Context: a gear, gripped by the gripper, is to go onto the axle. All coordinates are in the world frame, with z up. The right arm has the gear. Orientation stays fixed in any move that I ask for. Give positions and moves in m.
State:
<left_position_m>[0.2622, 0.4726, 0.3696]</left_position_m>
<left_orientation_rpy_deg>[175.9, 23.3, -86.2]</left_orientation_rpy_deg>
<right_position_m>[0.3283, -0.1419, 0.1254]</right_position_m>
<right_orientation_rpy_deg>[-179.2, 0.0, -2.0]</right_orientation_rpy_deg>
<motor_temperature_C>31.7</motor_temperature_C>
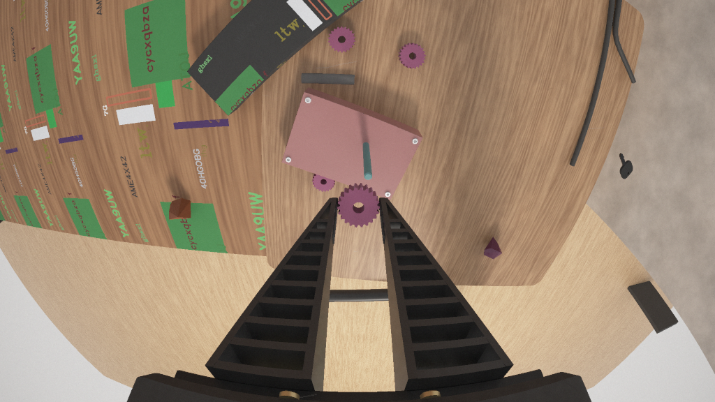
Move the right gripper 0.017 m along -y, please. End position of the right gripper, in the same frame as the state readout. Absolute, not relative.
[0.3283, -0.1589, 0.1254]
